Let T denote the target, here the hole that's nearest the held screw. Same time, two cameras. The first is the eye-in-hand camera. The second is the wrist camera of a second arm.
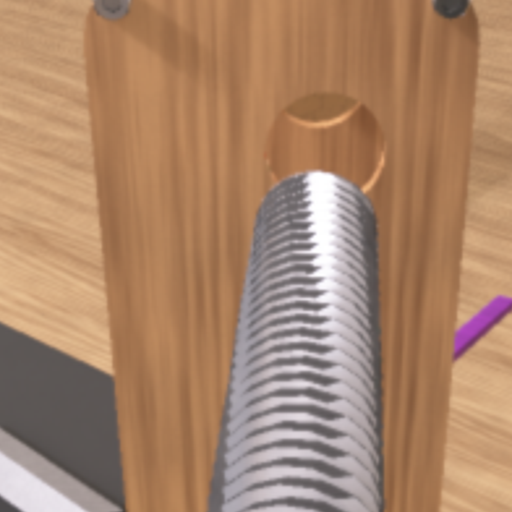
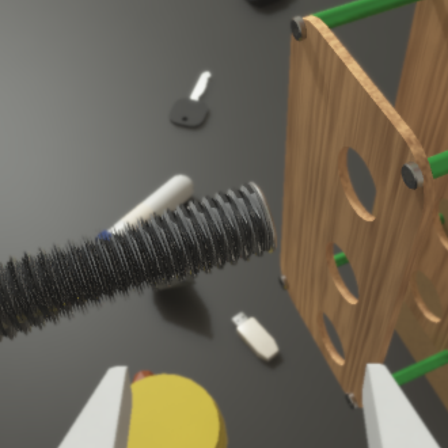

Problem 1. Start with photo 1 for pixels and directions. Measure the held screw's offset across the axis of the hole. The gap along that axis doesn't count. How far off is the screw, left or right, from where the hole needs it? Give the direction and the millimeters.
2.7 mm left

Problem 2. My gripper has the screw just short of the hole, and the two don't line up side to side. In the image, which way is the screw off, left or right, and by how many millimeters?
Left, 2.7 mm

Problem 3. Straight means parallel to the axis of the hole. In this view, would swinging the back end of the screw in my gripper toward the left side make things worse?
Yes

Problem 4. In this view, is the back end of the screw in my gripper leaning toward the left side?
Yes

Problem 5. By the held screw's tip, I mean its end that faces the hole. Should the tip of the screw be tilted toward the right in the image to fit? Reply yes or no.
no

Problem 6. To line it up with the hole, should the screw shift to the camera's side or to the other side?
the camera's side

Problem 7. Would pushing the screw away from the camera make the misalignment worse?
Yes

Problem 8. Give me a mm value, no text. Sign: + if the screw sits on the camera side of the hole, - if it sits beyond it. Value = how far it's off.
-2.1
